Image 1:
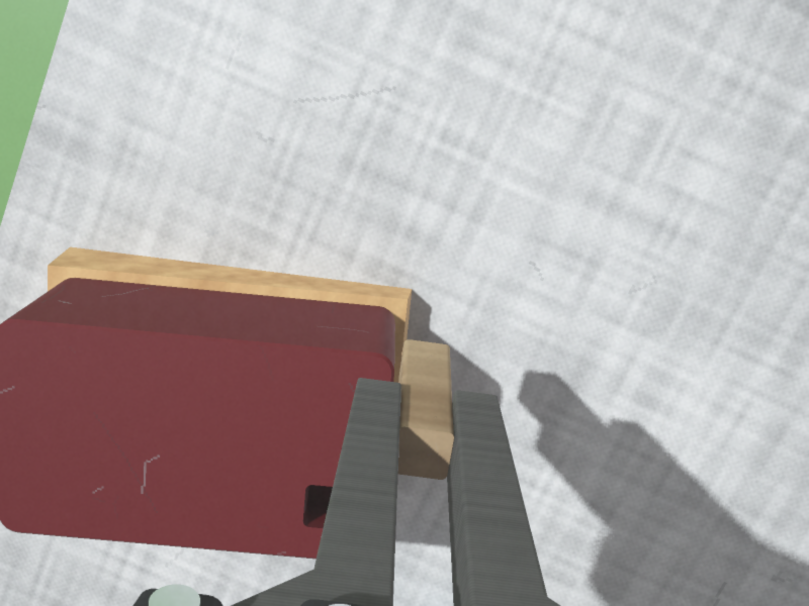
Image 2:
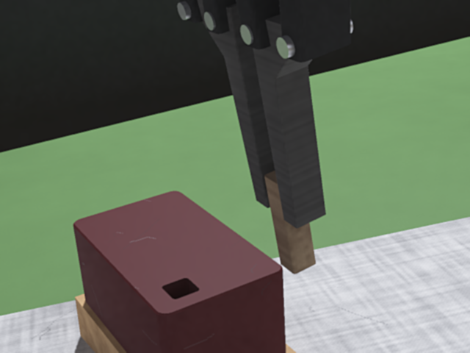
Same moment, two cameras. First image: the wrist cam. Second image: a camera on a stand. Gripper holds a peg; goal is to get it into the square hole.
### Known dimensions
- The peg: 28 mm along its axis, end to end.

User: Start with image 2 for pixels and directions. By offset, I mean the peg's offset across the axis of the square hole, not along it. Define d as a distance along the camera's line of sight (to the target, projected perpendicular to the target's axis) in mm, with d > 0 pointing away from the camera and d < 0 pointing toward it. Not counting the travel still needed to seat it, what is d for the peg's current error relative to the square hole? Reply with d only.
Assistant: 2.8
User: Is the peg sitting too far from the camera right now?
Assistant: Yes
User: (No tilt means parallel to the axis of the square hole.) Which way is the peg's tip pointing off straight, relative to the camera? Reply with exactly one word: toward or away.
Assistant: away
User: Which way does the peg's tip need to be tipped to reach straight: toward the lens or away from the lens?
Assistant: Toward the lens, by 3°.
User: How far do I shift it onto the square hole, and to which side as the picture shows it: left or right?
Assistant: 32.7 mm to the left
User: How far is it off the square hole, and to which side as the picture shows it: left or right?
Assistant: 32.7 mm to the right
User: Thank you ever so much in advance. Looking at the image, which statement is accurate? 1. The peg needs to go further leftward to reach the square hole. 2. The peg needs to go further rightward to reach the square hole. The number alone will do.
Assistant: 1
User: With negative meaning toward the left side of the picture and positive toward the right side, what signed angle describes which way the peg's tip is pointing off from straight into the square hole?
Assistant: +7°
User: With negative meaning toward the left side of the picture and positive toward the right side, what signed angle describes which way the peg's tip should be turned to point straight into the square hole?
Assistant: -7°
